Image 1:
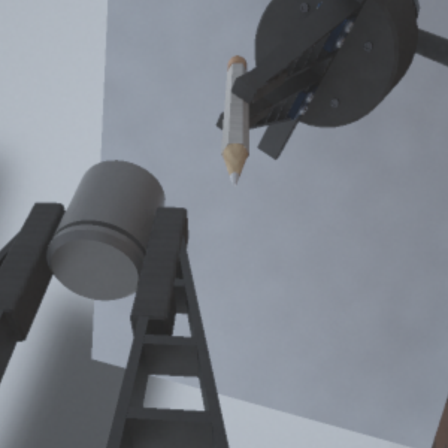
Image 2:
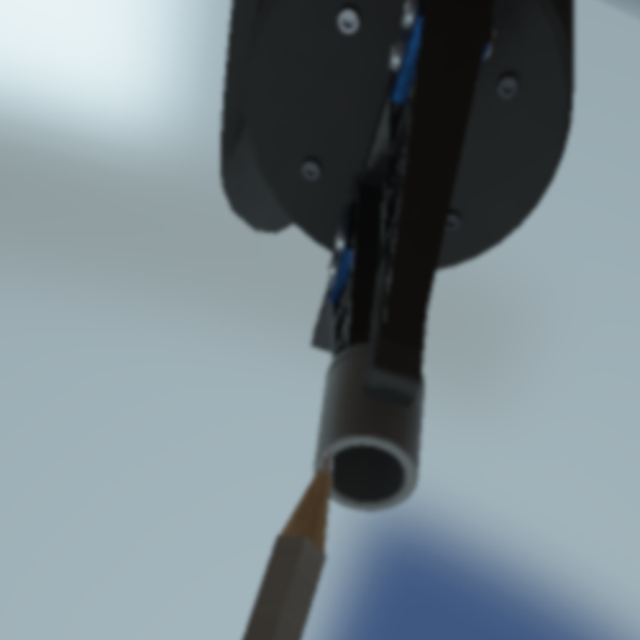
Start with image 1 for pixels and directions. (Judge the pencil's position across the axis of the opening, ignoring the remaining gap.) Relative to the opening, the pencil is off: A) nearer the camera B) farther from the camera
B

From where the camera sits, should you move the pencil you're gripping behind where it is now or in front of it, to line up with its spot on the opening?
In front

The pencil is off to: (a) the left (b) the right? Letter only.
b

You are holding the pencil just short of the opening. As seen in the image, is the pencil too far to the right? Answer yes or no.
Yes

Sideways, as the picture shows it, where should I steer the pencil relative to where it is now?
Further left

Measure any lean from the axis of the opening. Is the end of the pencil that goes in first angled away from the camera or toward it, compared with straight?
toward
